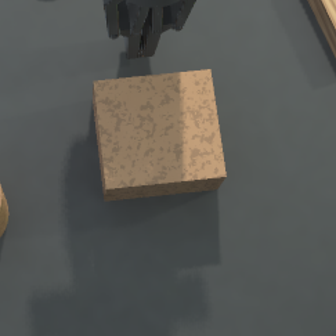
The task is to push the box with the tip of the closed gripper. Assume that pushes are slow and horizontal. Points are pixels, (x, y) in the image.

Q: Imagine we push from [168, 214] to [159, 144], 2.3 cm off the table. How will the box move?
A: It slides along with almost no turn.
